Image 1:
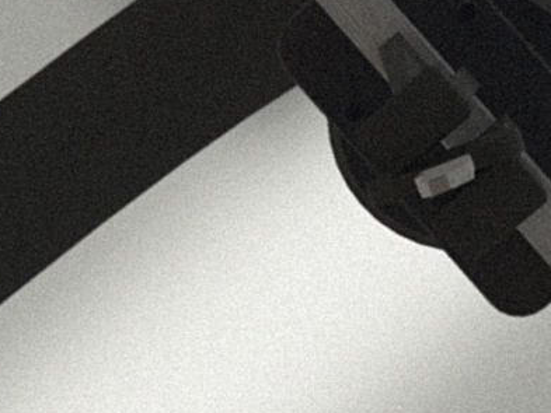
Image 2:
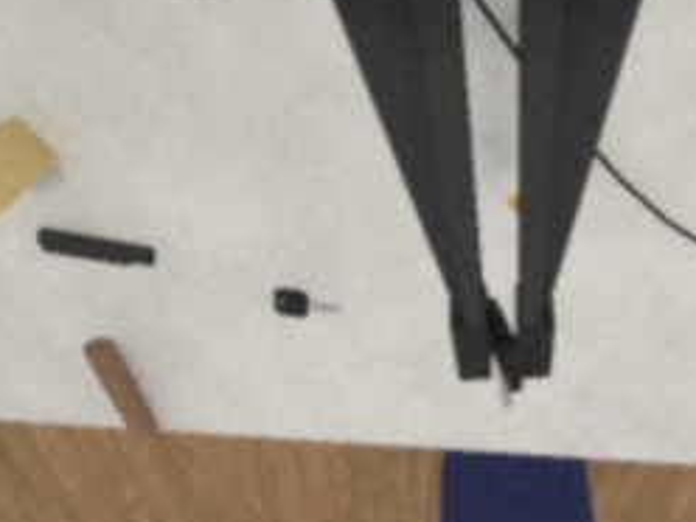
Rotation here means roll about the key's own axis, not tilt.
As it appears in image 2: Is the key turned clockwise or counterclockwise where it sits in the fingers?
counterclockwise
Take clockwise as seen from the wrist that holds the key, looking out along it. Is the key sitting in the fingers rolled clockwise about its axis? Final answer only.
no
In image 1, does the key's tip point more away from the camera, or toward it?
toward
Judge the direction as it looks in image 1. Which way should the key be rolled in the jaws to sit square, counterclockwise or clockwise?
counterclockwise
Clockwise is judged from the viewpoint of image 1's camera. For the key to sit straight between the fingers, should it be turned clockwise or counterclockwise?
counterclockwise
